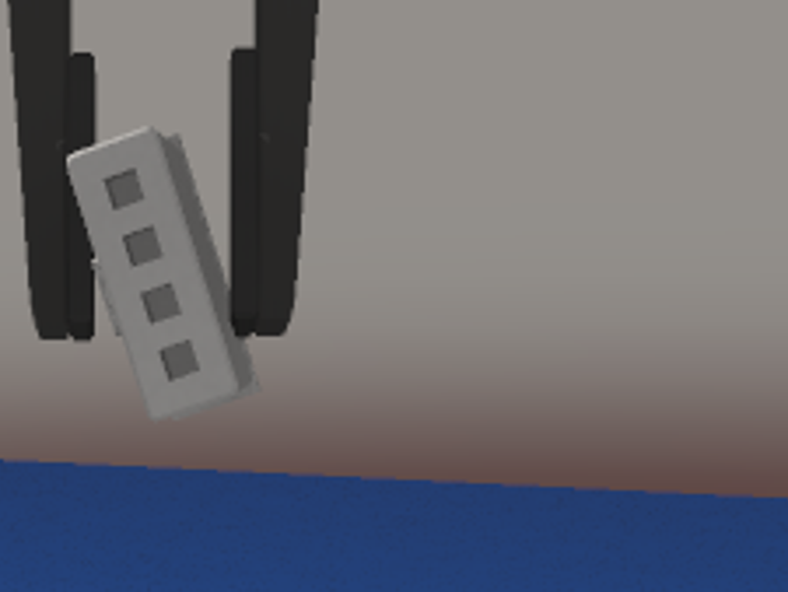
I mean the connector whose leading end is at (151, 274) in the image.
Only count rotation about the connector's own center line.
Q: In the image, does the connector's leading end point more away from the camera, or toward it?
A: toward
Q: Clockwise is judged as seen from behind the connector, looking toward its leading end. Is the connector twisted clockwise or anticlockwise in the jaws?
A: clockwise
